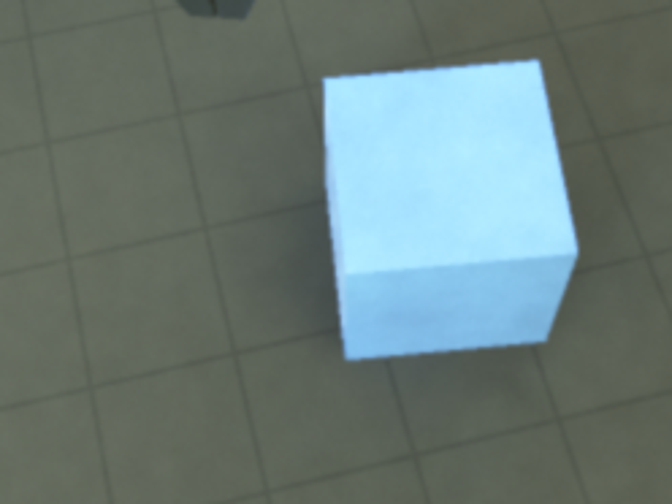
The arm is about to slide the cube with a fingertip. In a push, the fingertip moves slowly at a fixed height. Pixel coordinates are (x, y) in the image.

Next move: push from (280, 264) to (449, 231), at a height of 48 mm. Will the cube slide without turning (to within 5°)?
No
